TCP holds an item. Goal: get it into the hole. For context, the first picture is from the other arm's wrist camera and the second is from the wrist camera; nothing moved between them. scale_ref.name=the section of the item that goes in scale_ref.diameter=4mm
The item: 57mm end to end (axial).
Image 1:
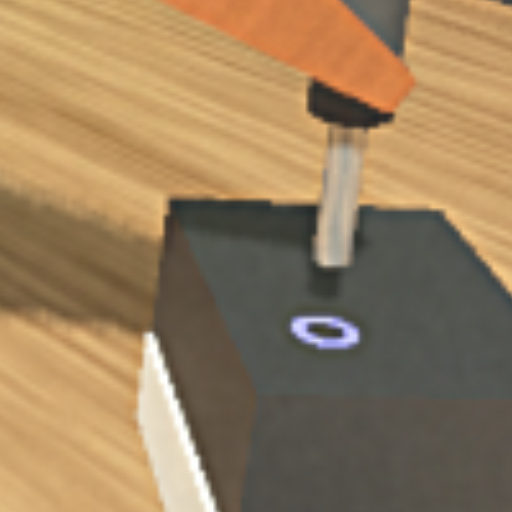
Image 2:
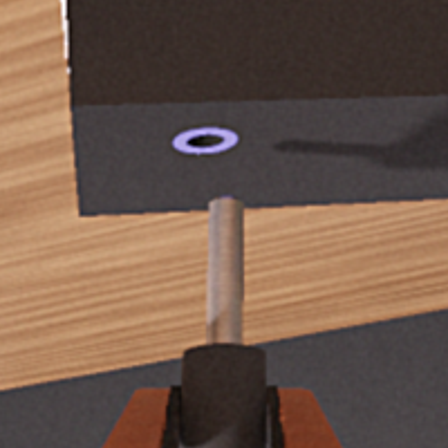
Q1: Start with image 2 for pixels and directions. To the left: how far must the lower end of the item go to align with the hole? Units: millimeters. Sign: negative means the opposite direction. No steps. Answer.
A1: 1.8
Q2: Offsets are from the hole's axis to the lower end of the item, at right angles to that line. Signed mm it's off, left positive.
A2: -1.8 mm
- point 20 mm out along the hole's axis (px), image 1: (353, 158)
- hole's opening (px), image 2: (205, 140)
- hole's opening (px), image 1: (325, 331)
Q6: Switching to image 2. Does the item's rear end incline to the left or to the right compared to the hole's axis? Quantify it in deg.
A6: left, 6°
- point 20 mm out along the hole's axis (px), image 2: (220, 309)
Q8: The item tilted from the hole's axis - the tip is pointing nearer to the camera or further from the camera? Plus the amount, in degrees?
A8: further, 5°
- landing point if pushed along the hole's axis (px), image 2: (221, 140)
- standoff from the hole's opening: 7.4 mm
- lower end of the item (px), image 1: (331, 262)
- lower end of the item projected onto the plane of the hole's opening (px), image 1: (321, 324)
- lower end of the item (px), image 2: (226, 200)
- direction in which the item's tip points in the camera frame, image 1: [-0.06, 0.87, 0.49]
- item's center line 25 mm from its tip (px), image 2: (223, 419)
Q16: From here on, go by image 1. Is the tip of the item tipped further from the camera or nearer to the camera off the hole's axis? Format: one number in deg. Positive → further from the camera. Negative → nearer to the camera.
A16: 7
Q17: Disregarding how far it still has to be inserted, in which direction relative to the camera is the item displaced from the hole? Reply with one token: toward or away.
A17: away
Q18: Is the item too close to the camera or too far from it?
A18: Too far
